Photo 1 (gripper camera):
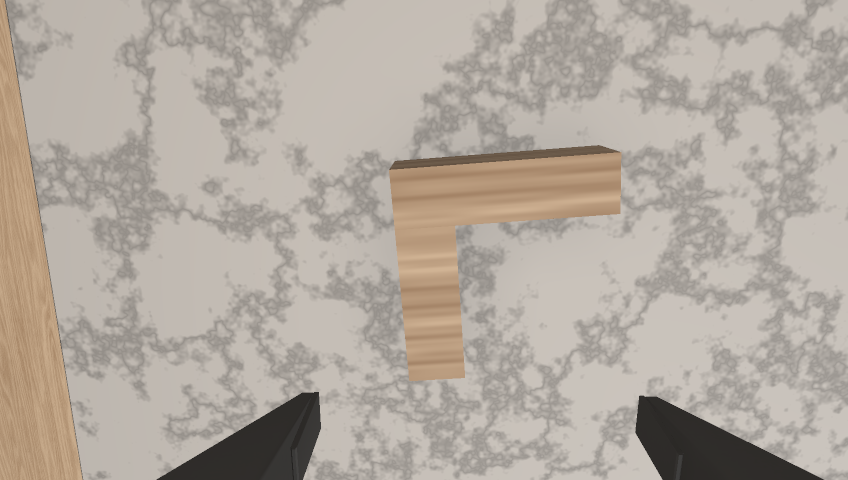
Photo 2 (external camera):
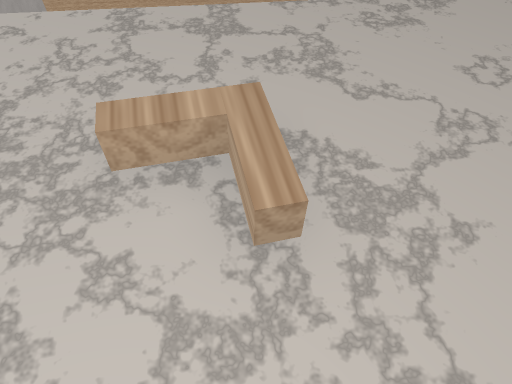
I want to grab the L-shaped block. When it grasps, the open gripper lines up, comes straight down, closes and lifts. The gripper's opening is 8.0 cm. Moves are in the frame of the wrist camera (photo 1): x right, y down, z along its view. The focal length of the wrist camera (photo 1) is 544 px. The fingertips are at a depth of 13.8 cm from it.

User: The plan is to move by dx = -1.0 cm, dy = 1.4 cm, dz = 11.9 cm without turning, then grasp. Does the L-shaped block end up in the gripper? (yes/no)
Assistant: yes

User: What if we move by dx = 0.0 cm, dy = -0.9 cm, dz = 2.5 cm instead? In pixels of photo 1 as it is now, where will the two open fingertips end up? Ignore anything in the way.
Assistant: (336, 353) and (603, 356)
